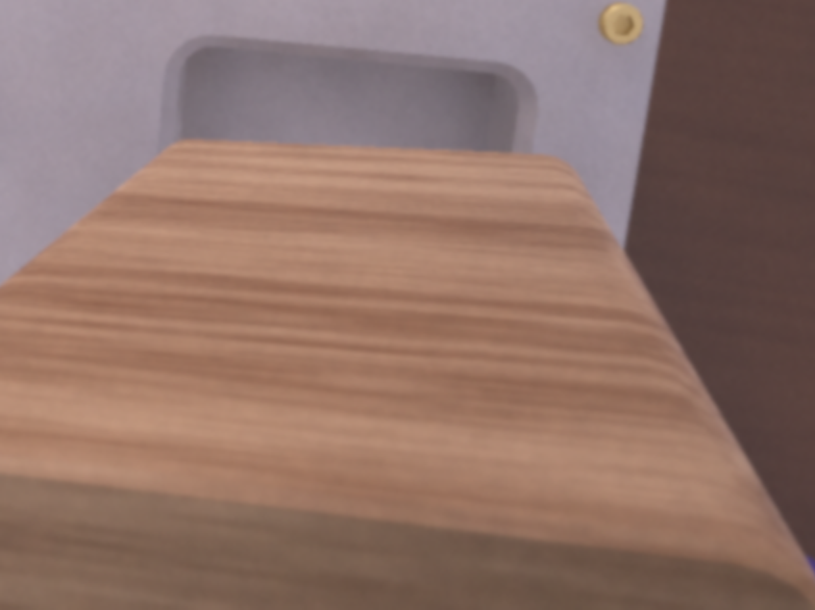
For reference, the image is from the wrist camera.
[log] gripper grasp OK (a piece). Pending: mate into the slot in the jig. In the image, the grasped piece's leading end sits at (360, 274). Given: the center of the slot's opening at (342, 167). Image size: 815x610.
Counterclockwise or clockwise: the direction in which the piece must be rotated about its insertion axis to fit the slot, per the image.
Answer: clockwise

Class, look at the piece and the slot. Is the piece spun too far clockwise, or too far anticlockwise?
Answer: anticlockwise

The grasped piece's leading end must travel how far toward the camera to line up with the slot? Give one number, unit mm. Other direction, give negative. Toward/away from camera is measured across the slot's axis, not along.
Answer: 2.6

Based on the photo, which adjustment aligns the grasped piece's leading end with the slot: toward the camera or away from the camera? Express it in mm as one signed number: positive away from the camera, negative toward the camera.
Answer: -2.6

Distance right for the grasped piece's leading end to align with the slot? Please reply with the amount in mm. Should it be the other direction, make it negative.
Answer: 0.9

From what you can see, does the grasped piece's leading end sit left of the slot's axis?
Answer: yes

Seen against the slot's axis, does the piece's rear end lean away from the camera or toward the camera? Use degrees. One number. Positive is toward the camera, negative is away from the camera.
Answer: 8

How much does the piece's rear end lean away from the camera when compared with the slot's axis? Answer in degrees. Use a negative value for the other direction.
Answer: -8

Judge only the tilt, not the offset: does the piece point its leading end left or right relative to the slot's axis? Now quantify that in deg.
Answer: right, 9°

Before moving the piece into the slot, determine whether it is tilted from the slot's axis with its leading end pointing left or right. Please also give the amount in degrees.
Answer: right, 9°

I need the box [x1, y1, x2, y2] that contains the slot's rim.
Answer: [163, 46, 527, 283]

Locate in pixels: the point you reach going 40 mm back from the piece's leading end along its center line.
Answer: (310, 511)

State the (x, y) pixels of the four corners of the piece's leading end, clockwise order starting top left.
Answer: (161, 141), (578, 159), (573, 417), (164, 377)

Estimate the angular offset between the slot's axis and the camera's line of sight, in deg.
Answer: 21°

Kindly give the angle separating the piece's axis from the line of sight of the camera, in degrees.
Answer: 22°

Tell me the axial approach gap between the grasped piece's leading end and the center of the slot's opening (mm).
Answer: 25.0 mm

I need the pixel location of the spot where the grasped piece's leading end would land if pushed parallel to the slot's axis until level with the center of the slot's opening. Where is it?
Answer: (340, 186)

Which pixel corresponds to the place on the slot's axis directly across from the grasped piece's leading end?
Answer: (363, 250)
